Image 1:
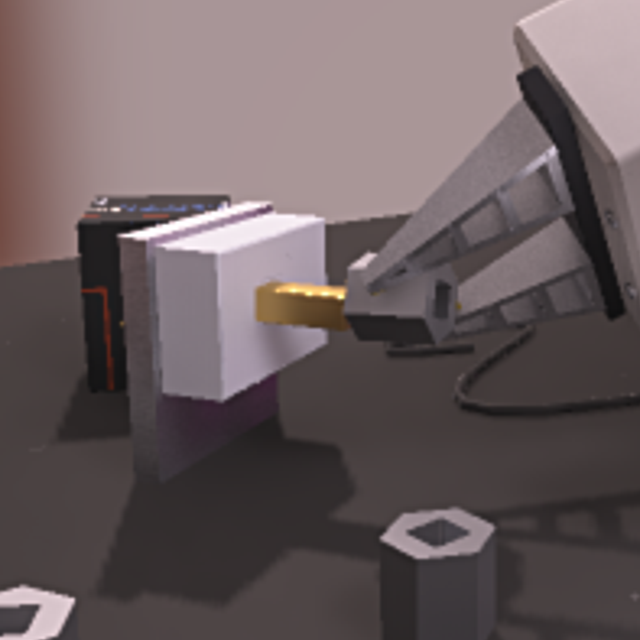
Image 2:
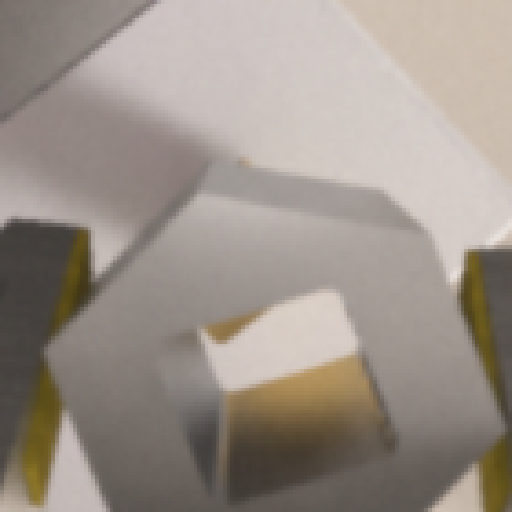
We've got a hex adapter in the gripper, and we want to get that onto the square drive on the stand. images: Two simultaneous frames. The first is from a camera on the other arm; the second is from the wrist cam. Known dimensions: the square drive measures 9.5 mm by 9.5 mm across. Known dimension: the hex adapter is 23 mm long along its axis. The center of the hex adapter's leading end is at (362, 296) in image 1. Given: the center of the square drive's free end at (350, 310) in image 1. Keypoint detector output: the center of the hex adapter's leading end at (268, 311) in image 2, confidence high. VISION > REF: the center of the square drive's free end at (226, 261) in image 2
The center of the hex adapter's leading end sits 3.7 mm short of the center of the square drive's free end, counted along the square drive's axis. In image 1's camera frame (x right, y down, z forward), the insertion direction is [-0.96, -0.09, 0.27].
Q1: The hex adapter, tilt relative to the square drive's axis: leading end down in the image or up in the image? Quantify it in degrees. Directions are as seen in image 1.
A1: 2 deg down
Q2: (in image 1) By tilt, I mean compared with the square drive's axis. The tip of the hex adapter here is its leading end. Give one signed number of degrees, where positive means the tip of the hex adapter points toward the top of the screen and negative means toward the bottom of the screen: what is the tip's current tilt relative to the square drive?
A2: -2
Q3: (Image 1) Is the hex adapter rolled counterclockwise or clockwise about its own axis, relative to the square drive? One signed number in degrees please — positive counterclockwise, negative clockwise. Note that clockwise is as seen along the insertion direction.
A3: -22
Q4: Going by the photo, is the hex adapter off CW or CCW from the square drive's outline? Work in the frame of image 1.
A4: It's off 22° CW.
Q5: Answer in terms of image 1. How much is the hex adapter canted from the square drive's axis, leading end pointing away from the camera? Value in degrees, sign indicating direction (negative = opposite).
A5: 1
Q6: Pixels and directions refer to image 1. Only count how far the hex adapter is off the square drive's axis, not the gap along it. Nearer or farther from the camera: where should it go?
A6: farther
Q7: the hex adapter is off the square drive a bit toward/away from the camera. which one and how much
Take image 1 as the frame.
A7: toward, 1.4 mm
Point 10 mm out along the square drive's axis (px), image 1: (385, 313)
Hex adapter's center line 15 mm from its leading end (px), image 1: (414, 299)
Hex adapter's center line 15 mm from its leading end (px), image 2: (273, 364)
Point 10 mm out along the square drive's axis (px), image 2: (218, 282)
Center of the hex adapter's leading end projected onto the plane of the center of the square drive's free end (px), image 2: (268, 302)
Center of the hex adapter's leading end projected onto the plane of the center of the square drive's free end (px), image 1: (350, 294)
